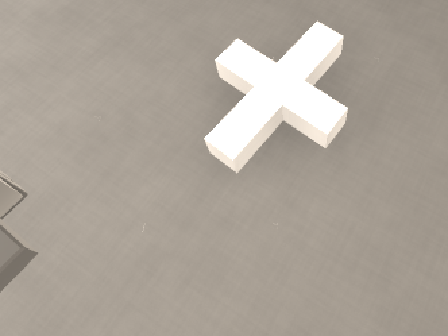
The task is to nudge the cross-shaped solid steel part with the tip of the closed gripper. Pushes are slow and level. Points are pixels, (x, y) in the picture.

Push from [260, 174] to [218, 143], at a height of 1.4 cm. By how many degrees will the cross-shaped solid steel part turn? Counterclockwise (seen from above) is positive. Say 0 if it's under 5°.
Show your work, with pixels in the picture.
In the picture, it goes mostly left.
The center of mass is at [280, 91].
The push's line passes below the center of mass.
Pushing left, below the center of mass, turns it clockwise.
Answer: -22
